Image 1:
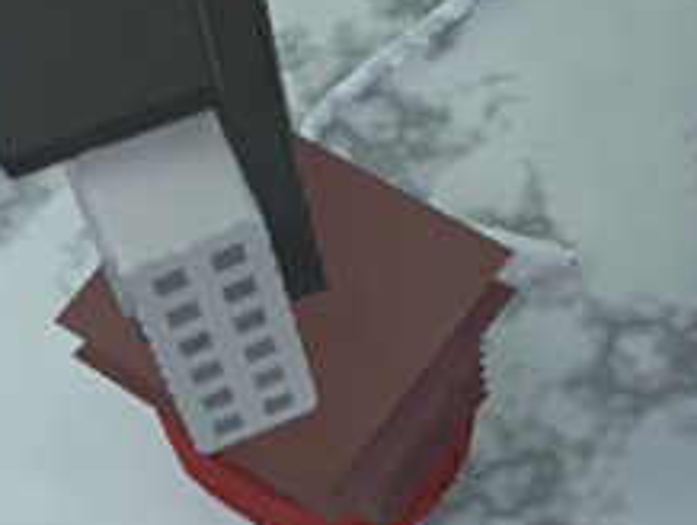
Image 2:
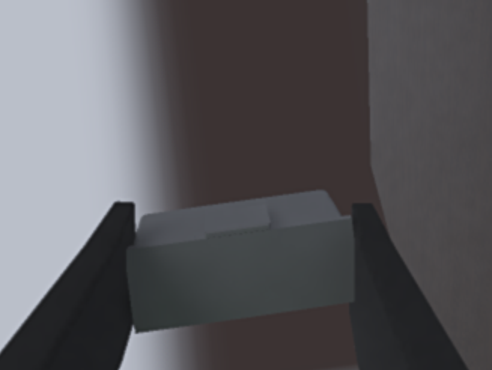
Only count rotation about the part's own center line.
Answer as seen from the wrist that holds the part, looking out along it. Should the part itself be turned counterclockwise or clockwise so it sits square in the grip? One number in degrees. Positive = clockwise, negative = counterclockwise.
7.3
